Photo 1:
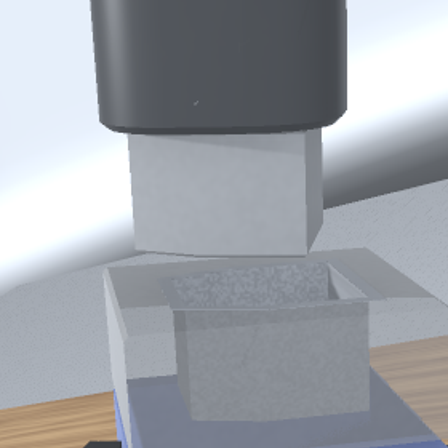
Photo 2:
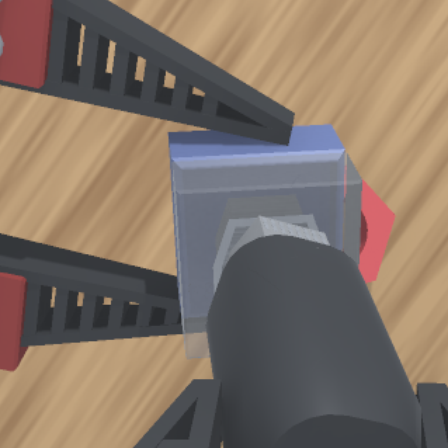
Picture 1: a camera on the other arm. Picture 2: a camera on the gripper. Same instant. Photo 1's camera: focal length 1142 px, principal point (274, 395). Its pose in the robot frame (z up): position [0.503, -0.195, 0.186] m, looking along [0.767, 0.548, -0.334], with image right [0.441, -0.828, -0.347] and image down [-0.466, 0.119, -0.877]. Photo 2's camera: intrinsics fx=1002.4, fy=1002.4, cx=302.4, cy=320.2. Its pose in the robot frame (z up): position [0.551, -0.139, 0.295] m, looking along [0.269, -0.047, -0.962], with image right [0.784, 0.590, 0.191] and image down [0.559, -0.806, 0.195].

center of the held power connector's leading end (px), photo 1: (231, 241)
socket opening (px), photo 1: (263, 285)
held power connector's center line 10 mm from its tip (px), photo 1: (226, 117)
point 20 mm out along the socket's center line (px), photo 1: (253, 37)
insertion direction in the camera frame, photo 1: [0.03, 0.94, 0.33]
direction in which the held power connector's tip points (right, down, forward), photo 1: [0.03, 0.94, 0.33]
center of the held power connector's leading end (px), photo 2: (274, 270)
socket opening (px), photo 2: (271, 273)
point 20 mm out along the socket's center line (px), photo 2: (294, 350)
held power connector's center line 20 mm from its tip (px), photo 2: (297, 350)
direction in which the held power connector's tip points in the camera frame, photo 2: [-0.16, -0.50, 0.85]
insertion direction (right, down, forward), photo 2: [-0.16, -0.49, 0.85]
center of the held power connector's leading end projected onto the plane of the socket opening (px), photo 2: (270, 256)
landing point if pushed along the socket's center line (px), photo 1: (233, 288)
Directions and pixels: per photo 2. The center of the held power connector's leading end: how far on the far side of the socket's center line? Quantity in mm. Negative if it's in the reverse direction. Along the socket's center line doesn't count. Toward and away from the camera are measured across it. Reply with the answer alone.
-2.5
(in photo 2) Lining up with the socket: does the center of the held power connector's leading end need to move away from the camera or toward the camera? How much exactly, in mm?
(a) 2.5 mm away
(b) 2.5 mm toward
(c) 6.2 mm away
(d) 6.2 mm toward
a
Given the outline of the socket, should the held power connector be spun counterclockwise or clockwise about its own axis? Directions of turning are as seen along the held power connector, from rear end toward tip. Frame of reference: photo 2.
counterclockwise
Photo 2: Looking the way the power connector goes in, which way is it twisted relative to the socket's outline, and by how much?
Clockwise, 19°
